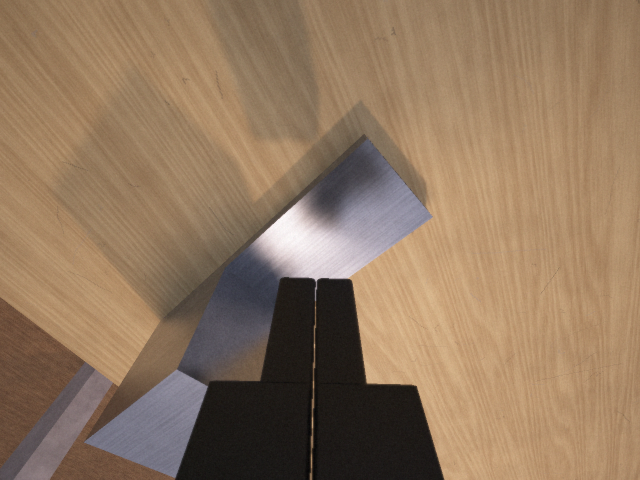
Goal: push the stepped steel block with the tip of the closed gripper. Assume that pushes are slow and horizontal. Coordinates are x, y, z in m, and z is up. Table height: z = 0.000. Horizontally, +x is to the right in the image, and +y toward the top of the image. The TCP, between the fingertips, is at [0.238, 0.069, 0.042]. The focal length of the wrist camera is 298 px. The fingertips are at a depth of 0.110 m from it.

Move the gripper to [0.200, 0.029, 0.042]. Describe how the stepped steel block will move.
It slides along with almost no turn.

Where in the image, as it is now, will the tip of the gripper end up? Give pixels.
[230, 364]
